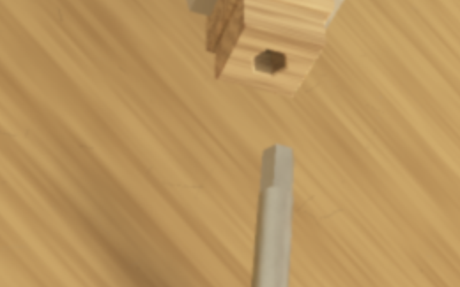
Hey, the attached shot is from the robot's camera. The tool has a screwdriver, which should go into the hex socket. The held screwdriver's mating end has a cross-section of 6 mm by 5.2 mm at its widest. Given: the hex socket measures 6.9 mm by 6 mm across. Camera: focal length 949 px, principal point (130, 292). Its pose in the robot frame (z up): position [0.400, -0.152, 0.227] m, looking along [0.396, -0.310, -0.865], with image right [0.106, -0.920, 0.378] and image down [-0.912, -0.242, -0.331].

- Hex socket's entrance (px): (269, 63)
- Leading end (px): (278, 153)
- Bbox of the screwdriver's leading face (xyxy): [263, 142, 294, 164]
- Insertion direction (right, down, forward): [0.05, -0.86, 0.51]
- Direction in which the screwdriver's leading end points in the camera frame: [0.13, -0.84, 0.53]
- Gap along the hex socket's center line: 24.9 mm
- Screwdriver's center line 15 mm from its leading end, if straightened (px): (281, 223)
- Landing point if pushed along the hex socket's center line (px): (275, 51)
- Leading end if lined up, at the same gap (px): (272, 164)
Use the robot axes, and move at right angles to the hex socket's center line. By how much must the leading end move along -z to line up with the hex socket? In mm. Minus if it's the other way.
3.2
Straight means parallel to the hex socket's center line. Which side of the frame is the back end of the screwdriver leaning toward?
Left
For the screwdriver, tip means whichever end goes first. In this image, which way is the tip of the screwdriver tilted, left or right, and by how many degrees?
Right, 4 degrees
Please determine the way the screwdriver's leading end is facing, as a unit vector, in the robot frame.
[0.99, -0.08, -0.13]
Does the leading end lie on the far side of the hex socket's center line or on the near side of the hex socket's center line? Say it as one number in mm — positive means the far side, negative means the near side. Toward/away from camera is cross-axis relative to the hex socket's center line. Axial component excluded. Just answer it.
-3.1
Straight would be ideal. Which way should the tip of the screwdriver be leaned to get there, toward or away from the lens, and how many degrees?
Toward the lens, 2°
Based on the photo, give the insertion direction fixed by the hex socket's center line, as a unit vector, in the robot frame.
[0.99, 0.00, -0.14]
